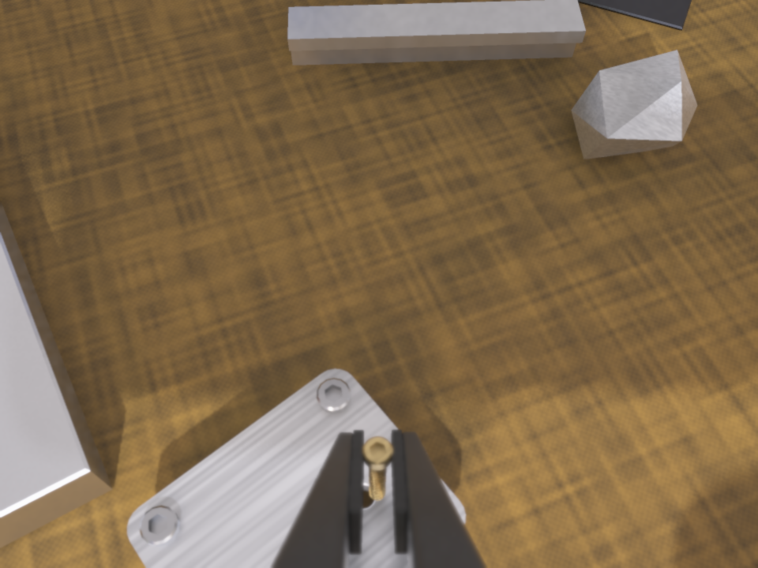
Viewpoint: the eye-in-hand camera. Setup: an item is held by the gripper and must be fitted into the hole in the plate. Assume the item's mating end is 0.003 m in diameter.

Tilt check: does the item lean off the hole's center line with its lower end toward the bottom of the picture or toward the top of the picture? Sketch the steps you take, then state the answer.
Lower end at (377, 492)
20 mm back along its center line: (377, 452)
If it were straight, that would be at (377, 459)
The difference has a component of 6.6 px toward the top of the picture
At about 6.33 px/mm, that's 6.6 / 6.33 = 1.0 mm
Its tail end leans asin(1.0 / 20) = 3° that way, so its lower end points toward the bottom of the picture
=> Down
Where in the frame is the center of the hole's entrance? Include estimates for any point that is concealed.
(363, 496)
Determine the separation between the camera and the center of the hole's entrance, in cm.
13.7 cm
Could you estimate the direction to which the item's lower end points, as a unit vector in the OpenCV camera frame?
[-0.01, 0.55, 0.84]
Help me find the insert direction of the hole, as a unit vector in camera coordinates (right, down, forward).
[0.00, 0.51, 0.86]
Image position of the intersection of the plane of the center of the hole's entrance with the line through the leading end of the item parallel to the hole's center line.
(377, 496)
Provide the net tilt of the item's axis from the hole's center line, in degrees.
3°
